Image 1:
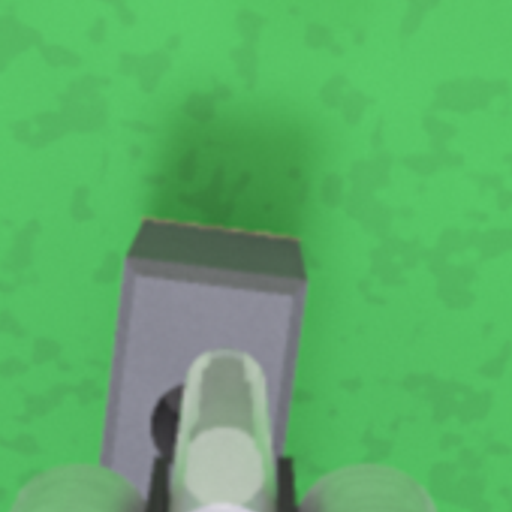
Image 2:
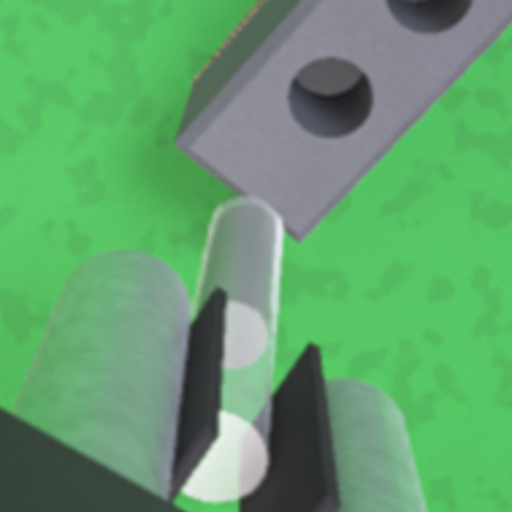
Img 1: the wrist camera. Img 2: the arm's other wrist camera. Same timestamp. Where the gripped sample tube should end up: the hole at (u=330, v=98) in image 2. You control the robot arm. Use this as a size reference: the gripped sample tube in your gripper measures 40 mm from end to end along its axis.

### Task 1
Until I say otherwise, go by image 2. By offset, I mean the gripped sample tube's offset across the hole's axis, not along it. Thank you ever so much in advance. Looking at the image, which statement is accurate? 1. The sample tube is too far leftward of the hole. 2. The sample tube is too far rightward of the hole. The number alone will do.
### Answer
1
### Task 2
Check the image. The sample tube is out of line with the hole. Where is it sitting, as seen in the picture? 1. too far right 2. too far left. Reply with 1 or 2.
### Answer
2
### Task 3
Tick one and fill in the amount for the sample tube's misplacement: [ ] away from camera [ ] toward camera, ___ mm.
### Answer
Away from camera, 8.7 mm
